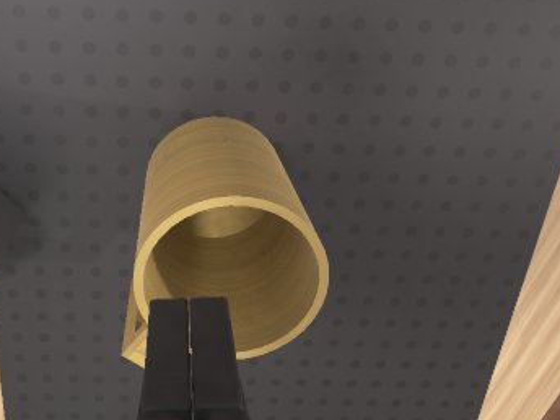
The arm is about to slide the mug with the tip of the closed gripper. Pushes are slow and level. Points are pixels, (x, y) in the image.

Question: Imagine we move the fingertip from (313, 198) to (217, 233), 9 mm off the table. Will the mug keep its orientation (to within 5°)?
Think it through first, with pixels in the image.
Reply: In the image, it goes mostly left.
The center of mass is at (211, 226). Projected to the push's height, it's at (207, 197).
The push's line passes below the center of mass.
Pushing left, below the center of mass, turns it clockwise.
Answer: No.
